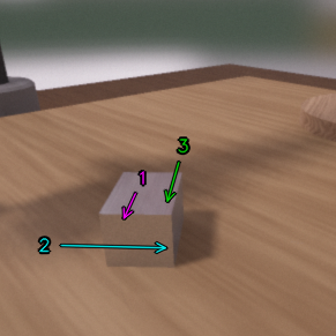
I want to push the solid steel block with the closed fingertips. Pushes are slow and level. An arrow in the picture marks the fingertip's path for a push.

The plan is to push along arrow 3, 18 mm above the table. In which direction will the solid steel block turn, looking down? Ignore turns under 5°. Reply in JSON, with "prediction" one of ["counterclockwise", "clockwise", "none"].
{"prediction": "clockwise"}
